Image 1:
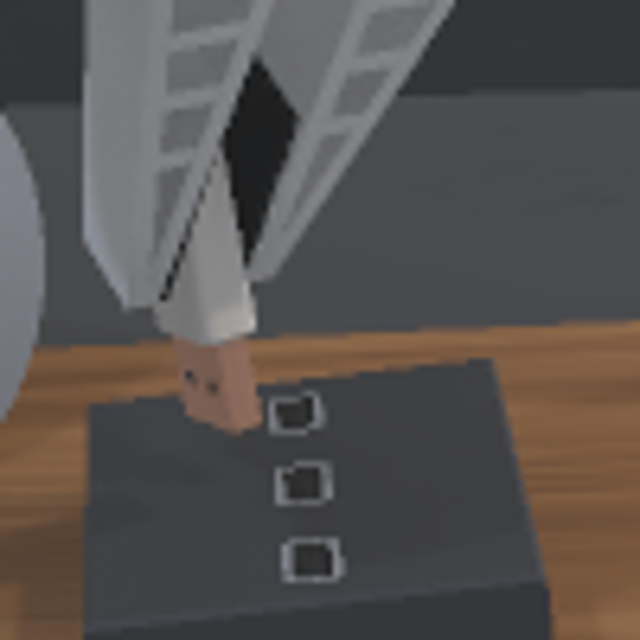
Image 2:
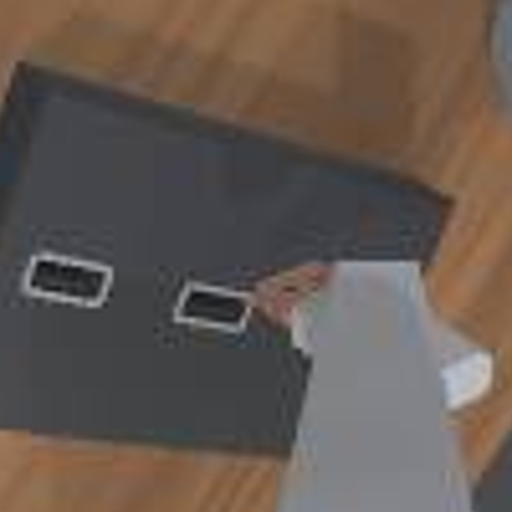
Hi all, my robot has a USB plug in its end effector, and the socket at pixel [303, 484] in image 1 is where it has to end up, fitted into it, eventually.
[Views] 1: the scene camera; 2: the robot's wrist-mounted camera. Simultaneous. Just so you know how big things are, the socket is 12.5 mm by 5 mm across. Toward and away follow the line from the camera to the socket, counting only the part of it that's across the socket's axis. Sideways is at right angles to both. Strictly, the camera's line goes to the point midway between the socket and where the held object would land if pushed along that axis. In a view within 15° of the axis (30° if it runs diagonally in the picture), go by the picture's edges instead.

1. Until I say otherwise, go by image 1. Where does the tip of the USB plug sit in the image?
[224, 420]
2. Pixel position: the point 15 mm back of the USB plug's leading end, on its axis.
[203, 307]
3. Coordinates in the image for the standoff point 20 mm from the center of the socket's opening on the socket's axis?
[283, 330]
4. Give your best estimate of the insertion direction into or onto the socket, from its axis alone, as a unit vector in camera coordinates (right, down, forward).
[0.13, 0.99, 0.08]
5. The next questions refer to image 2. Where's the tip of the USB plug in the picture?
[286, 283]
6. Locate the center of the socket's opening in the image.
[214, 307]
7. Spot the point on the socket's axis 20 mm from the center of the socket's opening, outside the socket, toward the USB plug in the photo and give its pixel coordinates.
[278, 362]
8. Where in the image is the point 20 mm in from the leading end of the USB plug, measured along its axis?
[359, 329]
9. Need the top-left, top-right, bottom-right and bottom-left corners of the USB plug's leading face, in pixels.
[253, 283], [316, 259], [318, 283], [256, 307]
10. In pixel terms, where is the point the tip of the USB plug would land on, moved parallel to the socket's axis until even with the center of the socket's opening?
[263, 265]
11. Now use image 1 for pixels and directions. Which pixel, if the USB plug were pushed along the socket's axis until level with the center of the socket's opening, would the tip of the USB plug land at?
[231, 476]
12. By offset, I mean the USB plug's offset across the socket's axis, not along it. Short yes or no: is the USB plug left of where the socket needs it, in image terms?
Yes
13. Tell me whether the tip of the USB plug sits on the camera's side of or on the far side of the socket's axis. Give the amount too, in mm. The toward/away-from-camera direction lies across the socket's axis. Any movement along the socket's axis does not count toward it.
6.1 mm to the far side
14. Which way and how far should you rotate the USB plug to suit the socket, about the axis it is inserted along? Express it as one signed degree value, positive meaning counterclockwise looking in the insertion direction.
-30°
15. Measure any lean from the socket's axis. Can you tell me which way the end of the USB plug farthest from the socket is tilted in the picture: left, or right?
Left
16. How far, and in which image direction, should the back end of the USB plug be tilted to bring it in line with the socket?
3° to the right
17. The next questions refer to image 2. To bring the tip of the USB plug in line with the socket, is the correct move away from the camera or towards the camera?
towards
